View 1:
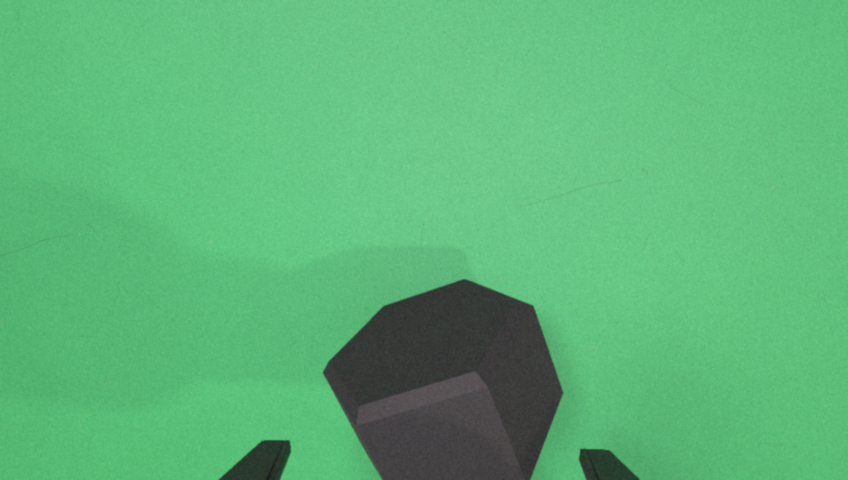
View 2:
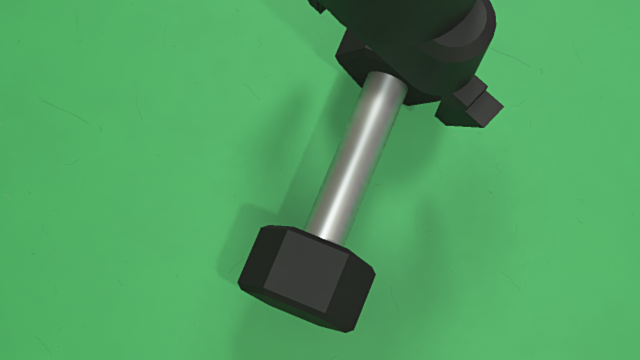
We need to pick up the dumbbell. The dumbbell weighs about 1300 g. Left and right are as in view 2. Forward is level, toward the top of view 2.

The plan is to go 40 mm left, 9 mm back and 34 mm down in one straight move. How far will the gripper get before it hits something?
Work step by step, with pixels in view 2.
Path of the gripper's tip: (379, 62) to (306, 96)
Height above the table: 39 mm to 5 mm
After 30 mm, a finger hits the dumbbell at (391, 129).
Answer: About 30 mm
